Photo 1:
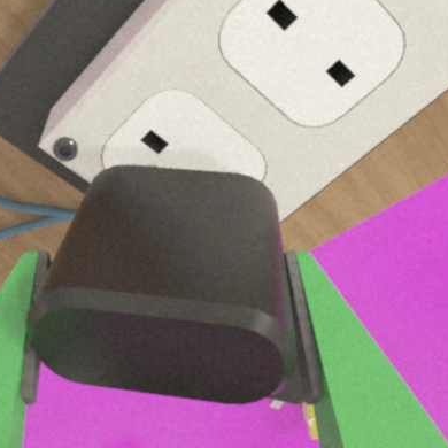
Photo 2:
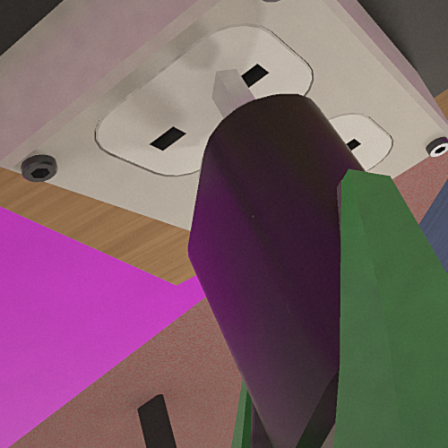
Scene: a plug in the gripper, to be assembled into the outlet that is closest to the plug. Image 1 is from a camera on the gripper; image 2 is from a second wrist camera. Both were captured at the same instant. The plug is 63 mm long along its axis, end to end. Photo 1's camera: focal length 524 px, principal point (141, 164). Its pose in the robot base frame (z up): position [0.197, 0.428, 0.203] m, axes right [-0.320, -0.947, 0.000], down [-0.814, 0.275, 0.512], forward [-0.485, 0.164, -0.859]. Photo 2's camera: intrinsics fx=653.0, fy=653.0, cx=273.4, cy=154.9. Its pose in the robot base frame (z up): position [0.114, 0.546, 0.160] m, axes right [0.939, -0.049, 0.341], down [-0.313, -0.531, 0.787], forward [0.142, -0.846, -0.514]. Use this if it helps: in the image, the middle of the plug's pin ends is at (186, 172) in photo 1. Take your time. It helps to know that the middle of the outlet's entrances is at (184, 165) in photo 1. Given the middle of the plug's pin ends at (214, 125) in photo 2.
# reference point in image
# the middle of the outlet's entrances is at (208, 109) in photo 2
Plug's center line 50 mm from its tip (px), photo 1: (164, 301)
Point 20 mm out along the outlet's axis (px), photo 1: (190, 207)
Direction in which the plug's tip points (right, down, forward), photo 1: [0.16, -0.46, 0.87]
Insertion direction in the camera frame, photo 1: [0.00, -0.51, 0.86]
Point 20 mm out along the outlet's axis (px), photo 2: (238, 189)
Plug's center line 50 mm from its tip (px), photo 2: (334, 337)
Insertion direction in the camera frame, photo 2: [-0.34, -0.79, 0.51]
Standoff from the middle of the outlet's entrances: 4 mm
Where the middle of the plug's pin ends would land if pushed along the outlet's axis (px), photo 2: (208, 109)
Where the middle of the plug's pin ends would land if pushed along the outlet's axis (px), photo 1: (184, 164)
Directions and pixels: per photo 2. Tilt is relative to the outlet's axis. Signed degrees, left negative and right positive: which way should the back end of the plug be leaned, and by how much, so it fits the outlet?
-6°
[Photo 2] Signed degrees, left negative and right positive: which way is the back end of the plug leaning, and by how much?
+6°
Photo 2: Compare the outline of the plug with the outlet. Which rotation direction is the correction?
Clockwise
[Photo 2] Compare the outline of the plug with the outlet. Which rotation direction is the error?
Counterclockwise
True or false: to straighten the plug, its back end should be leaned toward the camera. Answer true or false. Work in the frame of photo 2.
false
